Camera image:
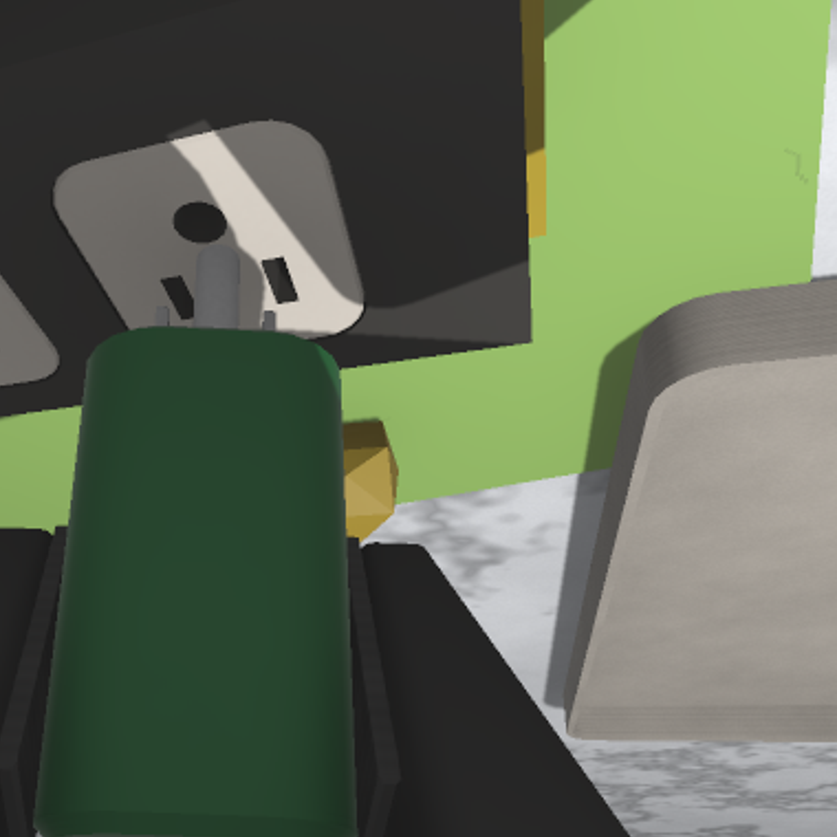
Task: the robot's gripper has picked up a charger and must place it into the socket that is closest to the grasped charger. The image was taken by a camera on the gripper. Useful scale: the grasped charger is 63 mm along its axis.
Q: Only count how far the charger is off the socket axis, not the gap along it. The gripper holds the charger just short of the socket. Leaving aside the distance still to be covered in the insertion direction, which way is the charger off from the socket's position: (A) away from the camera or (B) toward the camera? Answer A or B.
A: A
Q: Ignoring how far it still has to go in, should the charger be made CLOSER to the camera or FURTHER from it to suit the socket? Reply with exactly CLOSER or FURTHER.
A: CLOSER
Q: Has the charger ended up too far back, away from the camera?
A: Yes
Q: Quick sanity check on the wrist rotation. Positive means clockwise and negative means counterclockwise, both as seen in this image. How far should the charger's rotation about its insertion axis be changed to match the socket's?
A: -20°
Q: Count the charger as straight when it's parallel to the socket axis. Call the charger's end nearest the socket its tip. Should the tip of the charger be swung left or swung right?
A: It should be swung right.
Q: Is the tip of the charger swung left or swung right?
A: It's swung left.
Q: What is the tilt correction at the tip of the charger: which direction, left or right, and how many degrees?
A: Right, 3°
